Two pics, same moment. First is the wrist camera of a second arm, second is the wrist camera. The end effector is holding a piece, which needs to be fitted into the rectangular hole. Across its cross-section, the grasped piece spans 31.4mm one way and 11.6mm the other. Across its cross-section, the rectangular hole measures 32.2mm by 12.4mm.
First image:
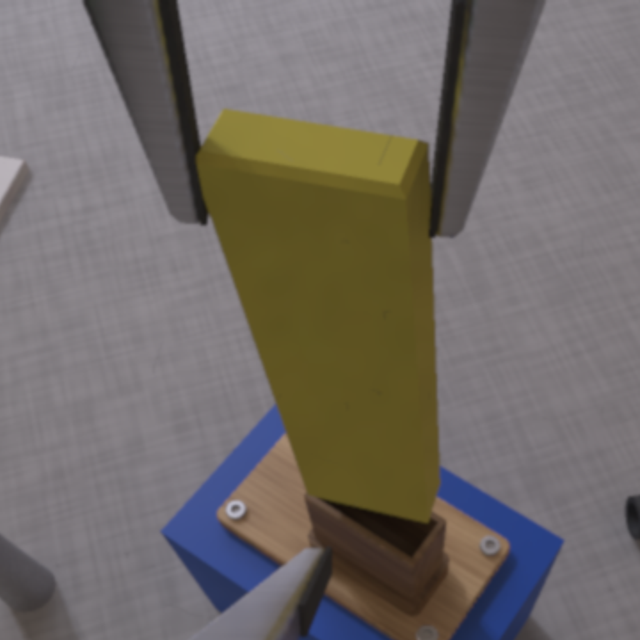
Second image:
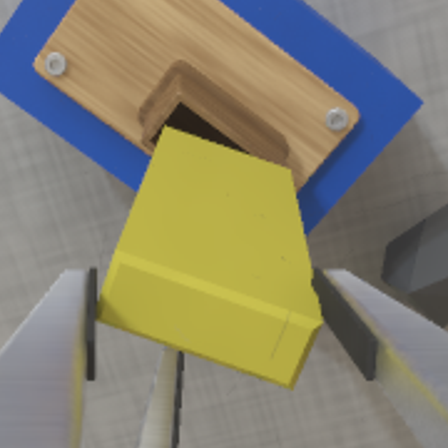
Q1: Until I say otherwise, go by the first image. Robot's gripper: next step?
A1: Tilt the piece's rear end 3 deg right and 3 deg toward the camera, pivoting on its leading end. Roll it 18 deg clockwise, as seen from its rear end. Then slide it straight in.
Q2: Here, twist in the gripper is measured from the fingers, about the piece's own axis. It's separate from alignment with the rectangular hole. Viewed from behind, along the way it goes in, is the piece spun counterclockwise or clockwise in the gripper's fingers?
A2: clockwise
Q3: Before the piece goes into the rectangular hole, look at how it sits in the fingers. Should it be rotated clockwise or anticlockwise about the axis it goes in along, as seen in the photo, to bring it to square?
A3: It should be rotated anticlockwise.
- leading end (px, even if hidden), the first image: [374, 491]
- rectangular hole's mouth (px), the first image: [374, 508]
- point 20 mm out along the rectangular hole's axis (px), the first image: [371, 471]
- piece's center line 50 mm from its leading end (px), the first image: [350, 363]
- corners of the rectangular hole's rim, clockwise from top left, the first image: [339, 460], [438, 522], [412, 558], [311, 494]
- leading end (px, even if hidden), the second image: [219, 169]
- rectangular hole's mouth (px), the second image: [216, 159]
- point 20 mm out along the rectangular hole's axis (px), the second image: [219, 183]
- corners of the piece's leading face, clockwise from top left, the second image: [168, 131], [283, 171], [269, 206], [155, 166]
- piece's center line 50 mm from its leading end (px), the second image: [213, 229]
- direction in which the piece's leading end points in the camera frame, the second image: [0.13, -0.32, 0.94]
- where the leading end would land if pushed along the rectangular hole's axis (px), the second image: [217, 159]
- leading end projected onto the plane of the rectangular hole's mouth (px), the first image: [376, 507]
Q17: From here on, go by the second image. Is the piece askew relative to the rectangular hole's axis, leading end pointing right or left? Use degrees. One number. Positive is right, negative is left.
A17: 3
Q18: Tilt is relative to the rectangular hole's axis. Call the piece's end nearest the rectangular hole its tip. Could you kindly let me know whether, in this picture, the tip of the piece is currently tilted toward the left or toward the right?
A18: The tip is tilted toward the right.
